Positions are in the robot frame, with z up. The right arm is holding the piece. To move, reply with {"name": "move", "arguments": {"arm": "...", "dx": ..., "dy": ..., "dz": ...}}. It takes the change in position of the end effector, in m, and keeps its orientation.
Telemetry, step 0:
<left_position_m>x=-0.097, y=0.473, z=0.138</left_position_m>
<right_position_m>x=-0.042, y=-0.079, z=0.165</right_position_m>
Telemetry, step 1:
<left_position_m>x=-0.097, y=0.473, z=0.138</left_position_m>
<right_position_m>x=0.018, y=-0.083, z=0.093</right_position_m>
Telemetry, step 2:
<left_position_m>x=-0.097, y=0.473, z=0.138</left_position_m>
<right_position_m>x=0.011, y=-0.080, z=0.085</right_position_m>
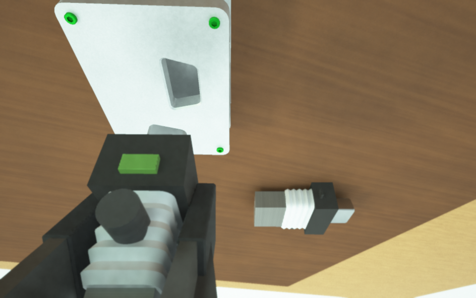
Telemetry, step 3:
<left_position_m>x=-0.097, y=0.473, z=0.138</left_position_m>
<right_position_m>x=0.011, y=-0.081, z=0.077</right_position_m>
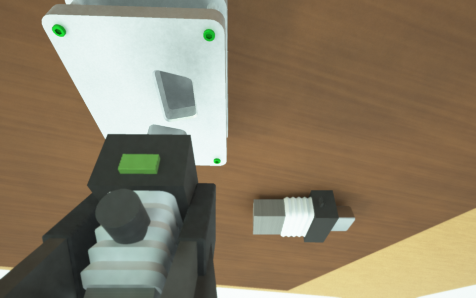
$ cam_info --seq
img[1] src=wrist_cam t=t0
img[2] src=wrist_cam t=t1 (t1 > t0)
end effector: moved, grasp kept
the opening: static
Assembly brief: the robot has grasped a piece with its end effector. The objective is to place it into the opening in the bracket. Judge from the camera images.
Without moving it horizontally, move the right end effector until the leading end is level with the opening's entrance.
{"name": "move", "arguments": {"arm": "right", "dx": 0.000, "dy": 0.000, "dz": -0.018}}
